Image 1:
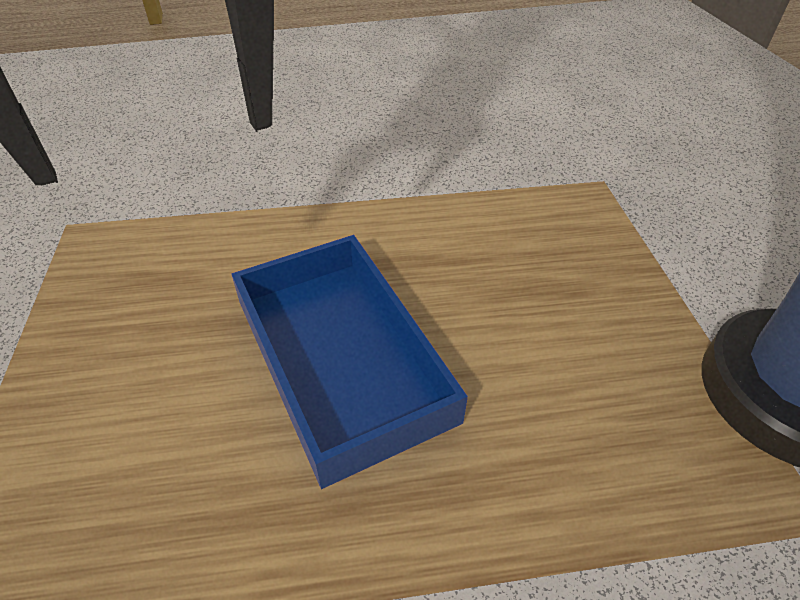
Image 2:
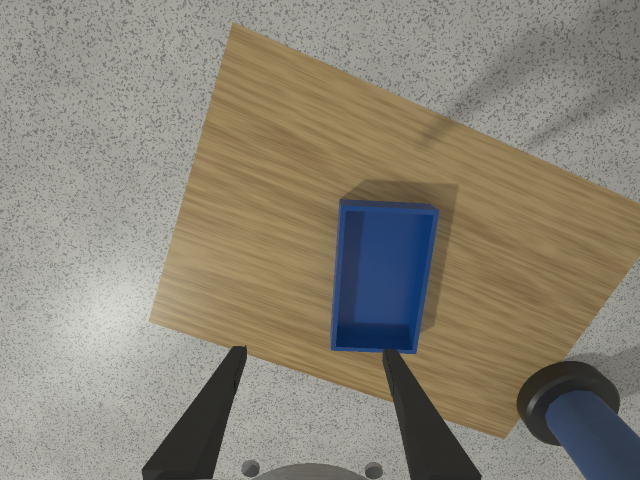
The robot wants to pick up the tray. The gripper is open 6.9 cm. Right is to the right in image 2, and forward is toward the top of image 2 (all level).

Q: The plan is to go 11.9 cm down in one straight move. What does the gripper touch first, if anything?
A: Nothing
